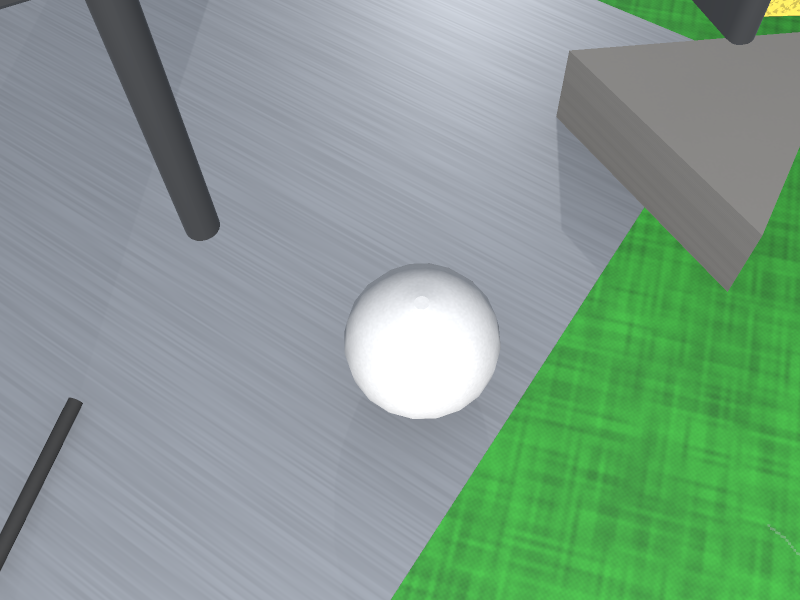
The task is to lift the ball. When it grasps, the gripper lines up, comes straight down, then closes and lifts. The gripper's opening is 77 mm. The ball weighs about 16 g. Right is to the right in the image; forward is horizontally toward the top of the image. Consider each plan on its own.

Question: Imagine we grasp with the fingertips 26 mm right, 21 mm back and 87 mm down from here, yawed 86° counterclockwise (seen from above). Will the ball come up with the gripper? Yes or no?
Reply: No

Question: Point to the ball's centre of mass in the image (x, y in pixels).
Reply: (422, 341)

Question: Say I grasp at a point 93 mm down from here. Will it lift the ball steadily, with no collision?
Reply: Yes

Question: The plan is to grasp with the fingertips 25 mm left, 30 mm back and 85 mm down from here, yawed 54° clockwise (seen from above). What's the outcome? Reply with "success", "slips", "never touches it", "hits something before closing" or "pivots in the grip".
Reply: never touches it

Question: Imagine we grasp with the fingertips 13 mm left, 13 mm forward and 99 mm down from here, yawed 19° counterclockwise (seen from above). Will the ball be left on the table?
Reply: No.

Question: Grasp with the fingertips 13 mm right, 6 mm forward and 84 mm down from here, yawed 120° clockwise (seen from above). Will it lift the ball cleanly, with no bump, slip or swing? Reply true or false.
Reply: false
